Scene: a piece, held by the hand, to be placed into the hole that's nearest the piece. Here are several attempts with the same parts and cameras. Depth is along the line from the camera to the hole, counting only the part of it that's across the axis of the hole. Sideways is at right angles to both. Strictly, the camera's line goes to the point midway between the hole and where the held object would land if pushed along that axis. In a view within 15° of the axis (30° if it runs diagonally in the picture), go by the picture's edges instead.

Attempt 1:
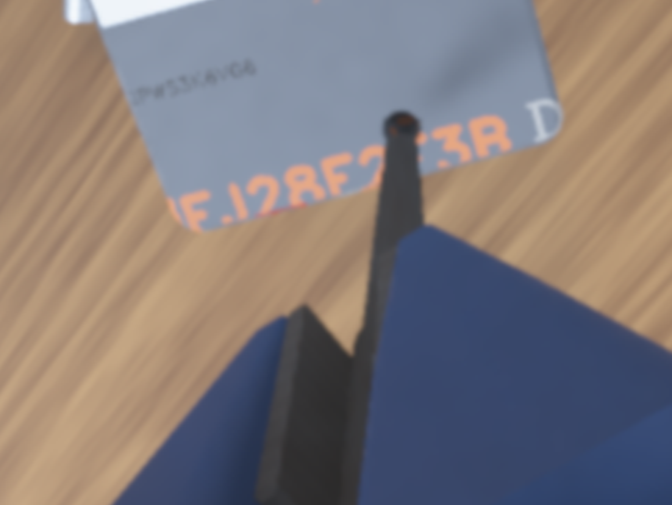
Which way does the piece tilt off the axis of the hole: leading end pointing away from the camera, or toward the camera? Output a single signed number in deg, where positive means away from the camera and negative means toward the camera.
0
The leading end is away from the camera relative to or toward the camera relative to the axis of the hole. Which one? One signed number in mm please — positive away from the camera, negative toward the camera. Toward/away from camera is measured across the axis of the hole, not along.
0.0

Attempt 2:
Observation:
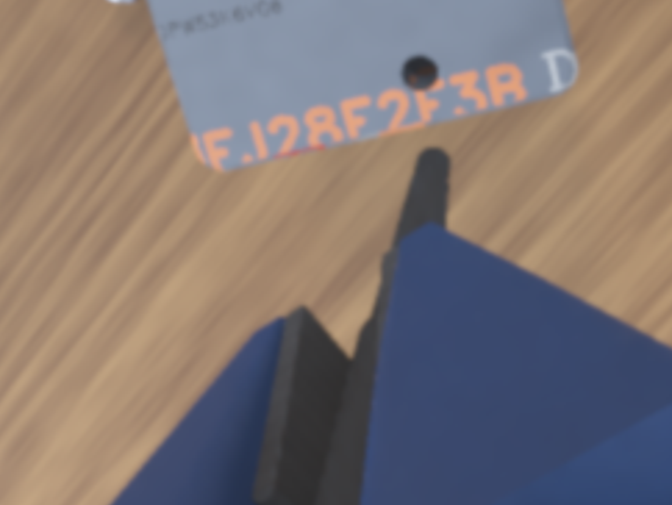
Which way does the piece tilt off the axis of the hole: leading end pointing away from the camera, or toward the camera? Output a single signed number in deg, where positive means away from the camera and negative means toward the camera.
-2
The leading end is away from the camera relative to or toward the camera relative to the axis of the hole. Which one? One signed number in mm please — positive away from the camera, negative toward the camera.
7.9

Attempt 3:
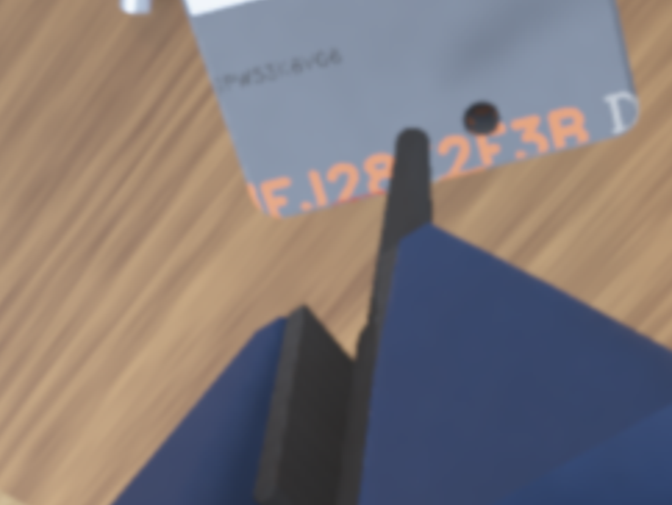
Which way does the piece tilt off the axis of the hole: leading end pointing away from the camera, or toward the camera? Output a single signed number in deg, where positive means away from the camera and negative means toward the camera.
-1
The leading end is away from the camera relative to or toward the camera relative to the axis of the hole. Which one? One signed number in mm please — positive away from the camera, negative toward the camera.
-1.6

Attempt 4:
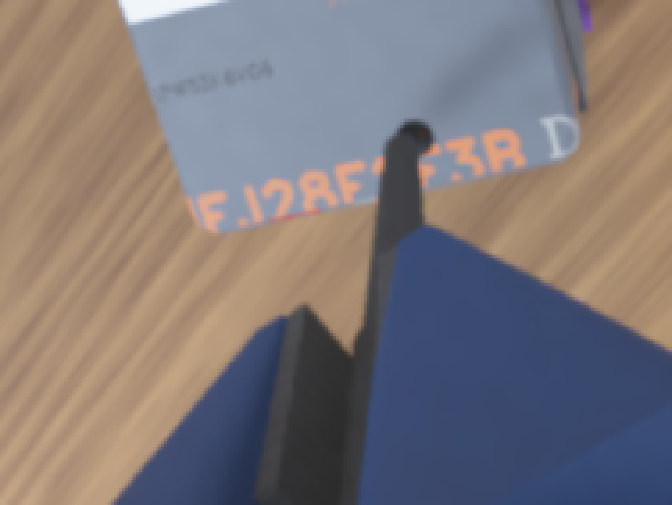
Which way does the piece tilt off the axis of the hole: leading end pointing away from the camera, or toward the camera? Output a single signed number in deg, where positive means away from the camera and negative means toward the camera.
-1
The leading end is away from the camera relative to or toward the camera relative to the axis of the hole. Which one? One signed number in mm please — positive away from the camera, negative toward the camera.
-0.2

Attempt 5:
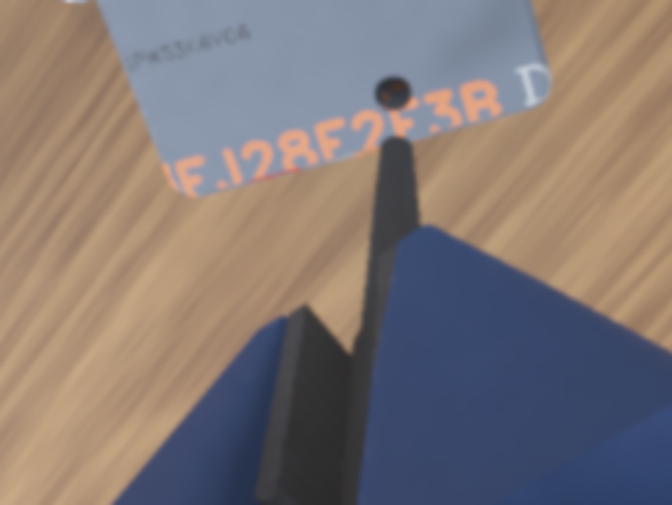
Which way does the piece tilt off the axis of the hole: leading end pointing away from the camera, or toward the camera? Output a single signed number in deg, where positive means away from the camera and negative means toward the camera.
0
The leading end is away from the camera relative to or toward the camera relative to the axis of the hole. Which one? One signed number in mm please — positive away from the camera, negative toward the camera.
3.8

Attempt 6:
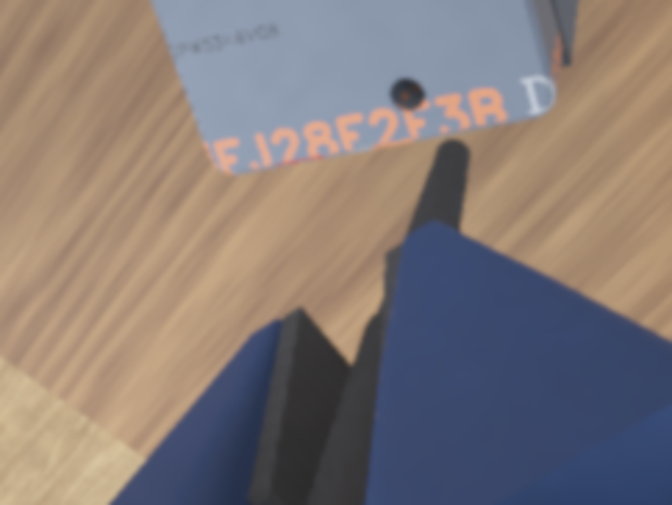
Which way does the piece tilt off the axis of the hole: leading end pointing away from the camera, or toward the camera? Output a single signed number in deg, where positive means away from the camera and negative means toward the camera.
4
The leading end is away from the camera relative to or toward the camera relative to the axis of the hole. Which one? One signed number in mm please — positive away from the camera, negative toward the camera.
-4.1

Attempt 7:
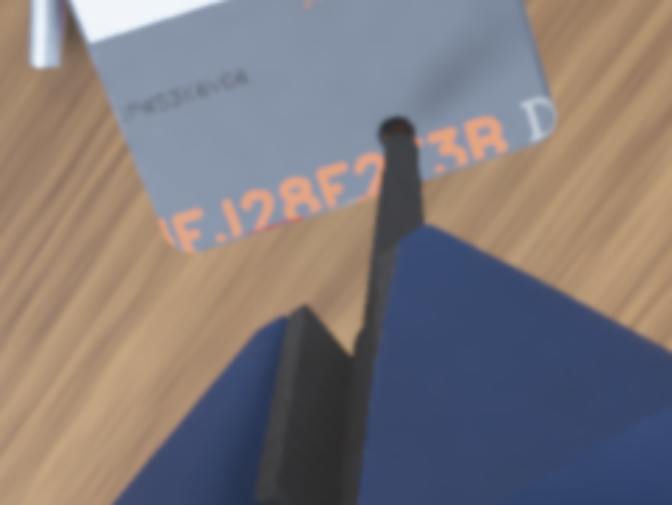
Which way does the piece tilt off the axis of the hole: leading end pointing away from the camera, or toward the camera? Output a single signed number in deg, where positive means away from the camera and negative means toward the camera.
-4
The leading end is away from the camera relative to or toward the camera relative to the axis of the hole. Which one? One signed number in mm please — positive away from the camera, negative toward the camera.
0.2

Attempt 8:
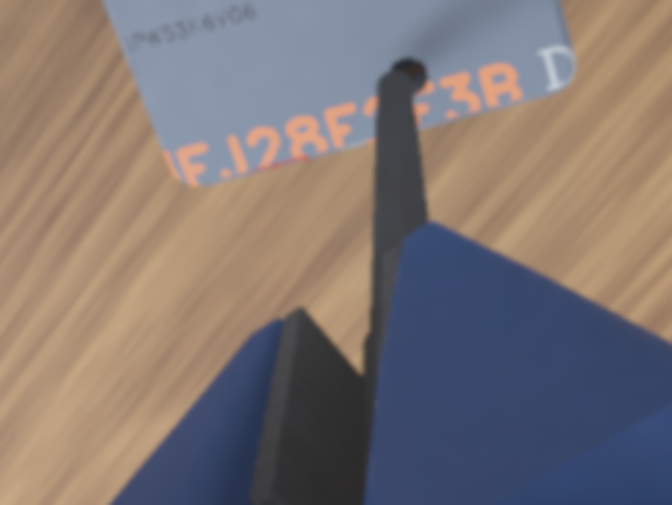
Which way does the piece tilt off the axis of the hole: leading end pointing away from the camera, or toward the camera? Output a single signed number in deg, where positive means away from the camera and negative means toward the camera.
-11
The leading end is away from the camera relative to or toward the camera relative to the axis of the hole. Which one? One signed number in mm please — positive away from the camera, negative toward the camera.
-0.3
